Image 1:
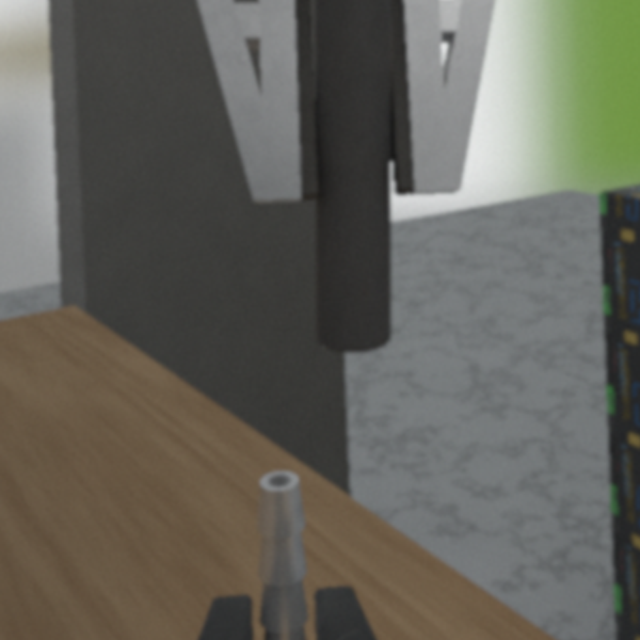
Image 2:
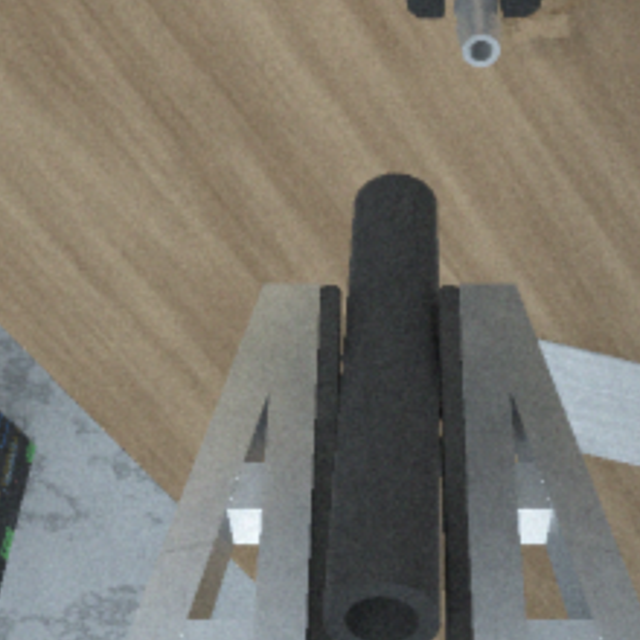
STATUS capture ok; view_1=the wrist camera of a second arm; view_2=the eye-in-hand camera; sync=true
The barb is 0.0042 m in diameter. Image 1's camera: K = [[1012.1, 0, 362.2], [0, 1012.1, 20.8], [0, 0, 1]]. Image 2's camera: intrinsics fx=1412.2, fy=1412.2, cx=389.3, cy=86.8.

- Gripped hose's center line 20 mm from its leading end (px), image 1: (353, 135)
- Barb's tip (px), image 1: (279, 480)
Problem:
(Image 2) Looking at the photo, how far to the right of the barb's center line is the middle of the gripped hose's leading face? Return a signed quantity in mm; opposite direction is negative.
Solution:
-8.1
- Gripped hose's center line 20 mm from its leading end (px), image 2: (390, 368)
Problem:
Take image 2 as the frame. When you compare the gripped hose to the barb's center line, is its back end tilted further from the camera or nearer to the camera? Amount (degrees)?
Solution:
1 deg further
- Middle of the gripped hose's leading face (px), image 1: (353, 340)
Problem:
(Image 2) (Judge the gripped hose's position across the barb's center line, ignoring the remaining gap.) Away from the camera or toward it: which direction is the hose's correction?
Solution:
Toward the camera.
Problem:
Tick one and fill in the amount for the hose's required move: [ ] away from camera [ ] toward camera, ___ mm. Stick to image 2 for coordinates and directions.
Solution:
Toward camera, 10.4 mm
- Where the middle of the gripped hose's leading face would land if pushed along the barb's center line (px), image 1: (356, 419)
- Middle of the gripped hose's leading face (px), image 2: (396, 205)
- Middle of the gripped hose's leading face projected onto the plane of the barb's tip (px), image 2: (395, 153)
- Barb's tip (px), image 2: (481, 51)
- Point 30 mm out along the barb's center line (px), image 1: (267, 135)
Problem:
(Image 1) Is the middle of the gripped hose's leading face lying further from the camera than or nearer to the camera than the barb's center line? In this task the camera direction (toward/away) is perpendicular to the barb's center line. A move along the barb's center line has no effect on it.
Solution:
Further
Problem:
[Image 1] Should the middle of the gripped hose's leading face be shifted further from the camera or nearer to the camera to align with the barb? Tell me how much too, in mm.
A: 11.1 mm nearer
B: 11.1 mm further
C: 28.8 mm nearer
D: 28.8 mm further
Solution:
A
